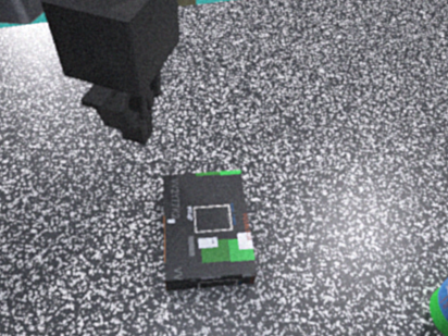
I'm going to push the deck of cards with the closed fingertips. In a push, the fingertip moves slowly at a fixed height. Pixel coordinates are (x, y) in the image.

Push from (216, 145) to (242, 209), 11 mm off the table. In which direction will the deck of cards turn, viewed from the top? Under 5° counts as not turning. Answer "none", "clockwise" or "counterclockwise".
clockwise
